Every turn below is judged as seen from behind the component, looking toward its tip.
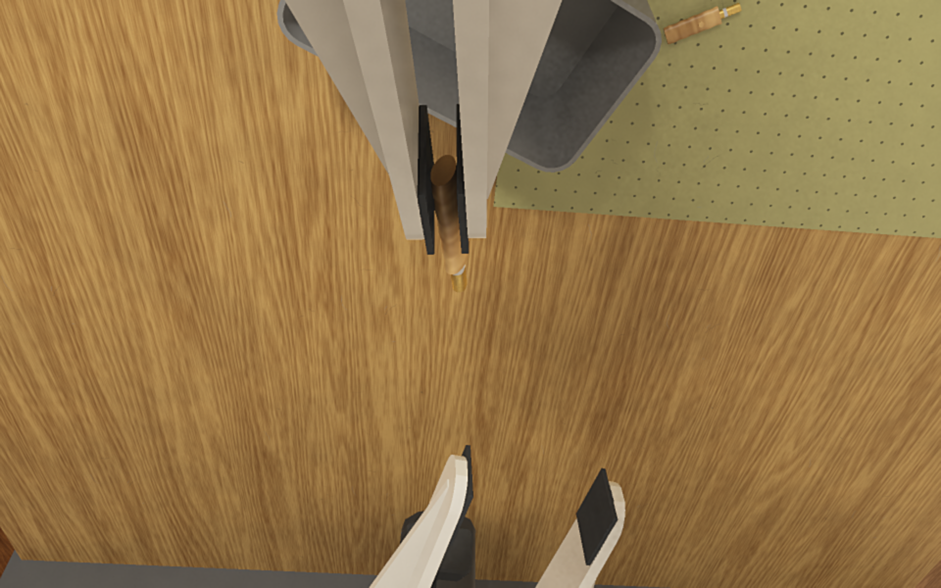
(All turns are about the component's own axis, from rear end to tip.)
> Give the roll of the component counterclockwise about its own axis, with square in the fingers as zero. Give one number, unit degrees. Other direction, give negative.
-13
